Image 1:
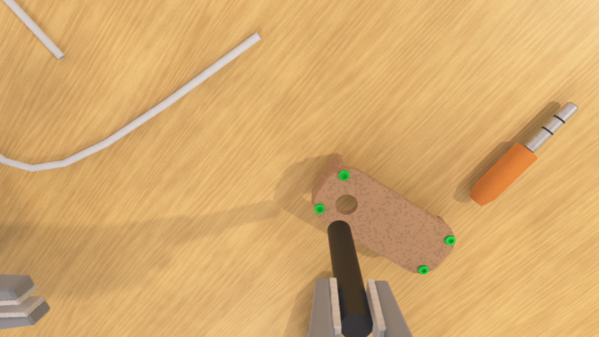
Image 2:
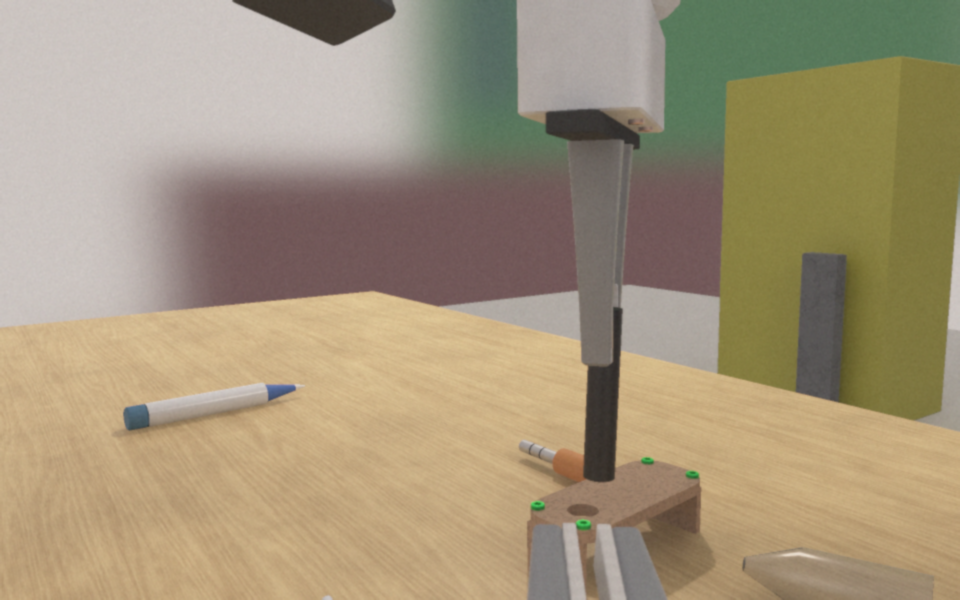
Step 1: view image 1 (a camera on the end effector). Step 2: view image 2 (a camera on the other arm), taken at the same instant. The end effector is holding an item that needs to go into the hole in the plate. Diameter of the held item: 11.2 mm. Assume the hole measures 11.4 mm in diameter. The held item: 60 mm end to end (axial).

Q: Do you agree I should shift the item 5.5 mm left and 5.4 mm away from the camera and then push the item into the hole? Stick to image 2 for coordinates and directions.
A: Yes. It's already straight, so go ahead.
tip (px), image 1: (339, 230)
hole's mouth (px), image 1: (346, 204)
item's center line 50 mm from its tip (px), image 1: (352, 305)
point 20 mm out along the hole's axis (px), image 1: (350, 224)
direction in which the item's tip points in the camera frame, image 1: [0.00, -0.38, 0.93]
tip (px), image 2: (598, 476)
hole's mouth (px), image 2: (582, 510)
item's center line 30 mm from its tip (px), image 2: (602, 393)
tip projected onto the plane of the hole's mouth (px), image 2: (598, 517)
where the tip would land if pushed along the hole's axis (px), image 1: (337, 215)
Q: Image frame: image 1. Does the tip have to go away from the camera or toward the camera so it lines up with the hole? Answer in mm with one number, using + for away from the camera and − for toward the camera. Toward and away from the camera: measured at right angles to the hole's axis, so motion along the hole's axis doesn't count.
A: -5.2
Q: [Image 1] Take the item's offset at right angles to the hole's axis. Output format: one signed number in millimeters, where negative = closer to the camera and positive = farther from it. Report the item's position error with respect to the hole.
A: 5.2
